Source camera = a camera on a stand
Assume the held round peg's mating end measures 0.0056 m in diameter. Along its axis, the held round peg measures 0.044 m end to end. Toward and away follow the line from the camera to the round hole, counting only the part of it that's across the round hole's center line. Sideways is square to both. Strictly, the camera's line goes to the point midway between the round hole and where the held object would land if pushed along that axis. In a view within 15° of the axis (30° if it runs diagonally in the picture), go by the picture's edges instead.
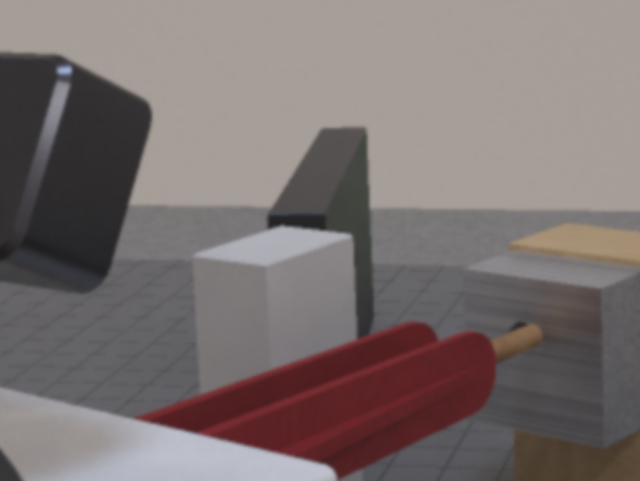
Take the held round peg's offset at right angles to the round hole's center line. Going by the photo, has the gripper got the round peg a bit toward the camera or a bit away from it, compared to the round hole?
A bit toward the camera, 4.1 mm.
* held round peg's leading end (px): (533, 335)
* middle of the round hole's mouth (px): (522, 336)
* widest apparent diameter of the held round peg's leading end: 23 px
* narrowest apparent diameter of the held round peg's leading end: 18 px
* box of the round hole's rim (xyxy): [509, 322, 534, 350]
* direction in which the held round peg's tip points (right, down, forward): [0.63, -0.16, 0.76]
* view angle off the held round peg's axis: 37°
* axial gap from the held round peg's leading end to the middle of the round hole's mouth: 1.0 mm
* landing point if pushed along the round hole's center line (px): (535, 334)
